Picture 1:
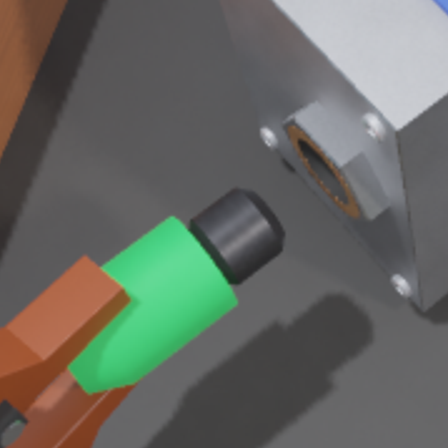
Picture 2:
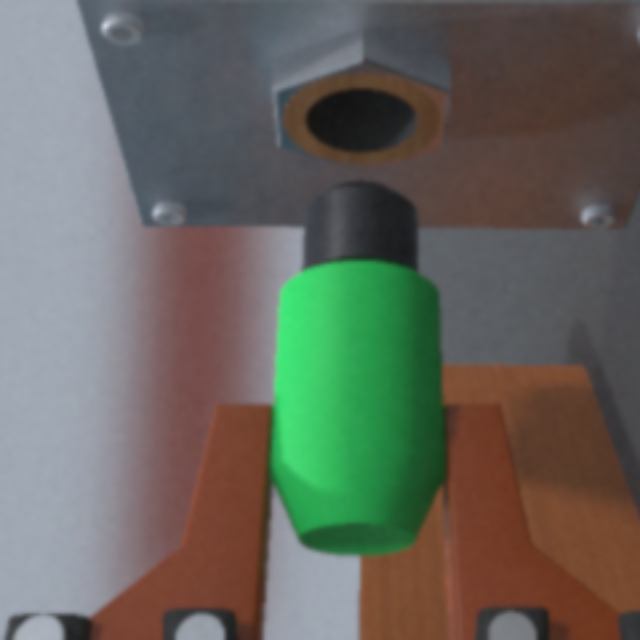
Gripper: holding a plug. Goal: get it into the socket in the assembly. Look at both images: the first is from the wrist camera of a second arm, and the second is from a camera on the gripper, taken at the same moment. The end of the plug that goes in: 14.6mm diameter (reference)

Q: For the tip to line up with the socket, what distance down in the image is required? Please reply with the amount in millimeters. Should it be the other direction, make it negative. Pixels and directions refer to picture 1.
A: 0.2

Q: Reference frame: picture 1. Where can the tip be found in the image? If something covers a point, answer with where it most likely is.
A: [267, 212]

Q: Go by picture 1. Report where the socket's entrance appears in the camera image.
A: [323, 172]

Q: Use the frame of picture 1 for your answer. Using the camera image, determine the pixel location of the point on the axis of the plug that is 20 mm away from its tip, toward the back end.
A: [176, 281]

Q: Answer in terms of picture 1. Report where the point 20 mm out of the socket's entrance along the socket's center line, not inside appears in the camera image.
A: [234, 238]

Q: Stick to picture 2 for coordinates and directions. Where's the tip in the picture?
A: [361, 201]

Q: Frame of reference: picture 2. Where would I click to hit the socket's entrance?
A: [361, 121]

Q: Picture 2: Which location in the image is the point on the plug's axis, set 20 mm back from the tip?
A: [359, 345]

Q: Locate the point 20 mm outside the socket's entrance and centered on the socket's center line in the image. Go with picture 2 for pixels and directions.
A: [360, 251]

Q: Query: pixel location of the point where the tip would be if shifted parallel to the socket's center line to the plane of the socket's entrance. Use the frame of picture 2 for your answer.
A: [362, 122]

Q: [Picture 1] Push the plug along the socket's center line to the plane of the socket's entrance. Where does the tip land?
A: [322, 171]
